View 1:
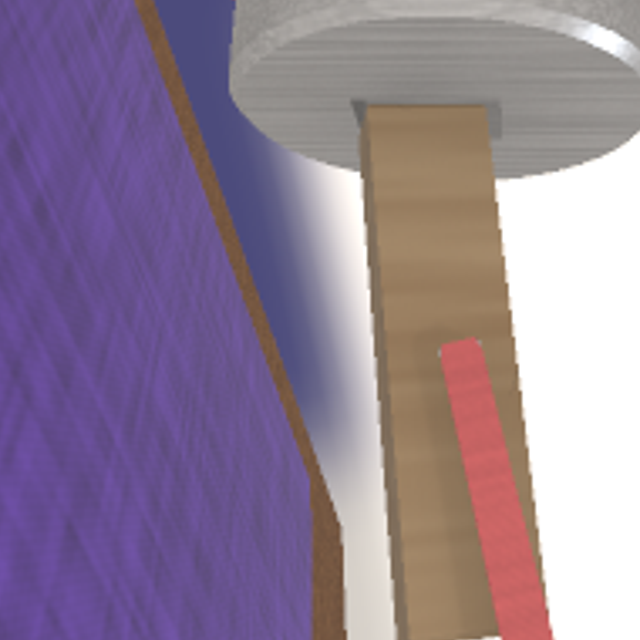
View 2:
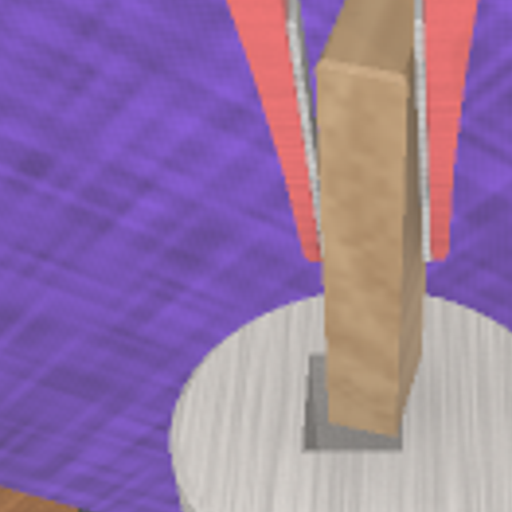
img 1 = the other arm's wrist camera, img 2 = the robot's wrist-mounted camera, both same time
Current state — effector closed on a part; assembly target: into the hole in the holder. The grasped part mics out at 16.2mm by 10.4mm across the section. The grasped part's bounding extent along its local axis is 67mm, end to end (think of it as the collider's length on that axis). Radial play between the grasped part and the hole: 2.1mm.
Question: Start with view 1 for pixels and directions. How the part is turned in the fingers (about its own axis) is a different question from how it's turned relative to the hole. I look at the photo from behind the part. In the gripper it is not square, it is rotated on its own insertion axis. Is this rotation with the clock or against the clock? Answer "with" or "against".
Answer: with
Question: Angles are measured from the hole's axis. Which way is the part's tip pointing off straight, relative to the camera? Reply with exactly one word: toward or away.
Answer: away
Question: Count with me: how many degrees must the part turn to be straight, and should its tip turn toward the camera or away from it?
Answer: 3 degrees, toward the camera.
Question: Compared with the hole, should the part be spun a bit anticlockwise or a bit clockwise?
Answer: anticlockwise
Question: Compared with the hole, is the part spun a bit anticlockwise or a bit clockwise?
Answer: clockwise
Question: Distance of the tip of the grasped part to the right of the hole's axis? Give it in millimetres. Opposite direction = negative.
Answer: -1.2
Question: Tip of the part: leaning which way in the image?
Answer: Left
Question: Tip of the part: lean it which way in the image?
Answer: Right
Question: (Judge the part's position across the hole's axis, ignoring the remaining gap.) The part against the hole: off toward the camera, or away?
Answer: toward the camera
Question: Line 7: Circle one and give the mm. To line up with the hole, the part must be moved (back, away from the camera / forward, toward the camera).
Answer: Back, away from the camera, 3.3 mm
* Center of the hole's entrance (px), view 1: [429, 119]
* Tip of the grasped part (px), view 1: [420, 118]
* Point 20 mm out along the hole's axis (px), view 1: [425, 255]
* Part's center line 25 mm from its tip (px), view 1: [437, 290]
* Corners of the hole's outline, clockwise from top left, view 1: [349, 98], [500, 98], [501, 139], [363, 139]
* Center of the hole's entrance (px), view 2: [353, 400]
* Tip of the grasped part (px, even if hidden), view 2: [376, 390]
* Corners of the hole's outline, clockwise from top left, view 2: [309, 354], [402, 354], [401, 450], [301, 451]
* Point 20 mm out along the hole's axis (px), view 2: [348, 303]
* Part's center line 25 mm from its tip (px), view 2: [377, 280]
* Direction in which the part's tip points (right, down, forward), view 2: [-0.05, 0.59, 0.81]
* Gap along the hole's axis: 1.2 mm
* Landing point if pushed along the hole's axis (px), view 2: [376, 396]
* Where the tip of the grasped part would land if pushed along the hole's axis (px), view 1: [420, 110]
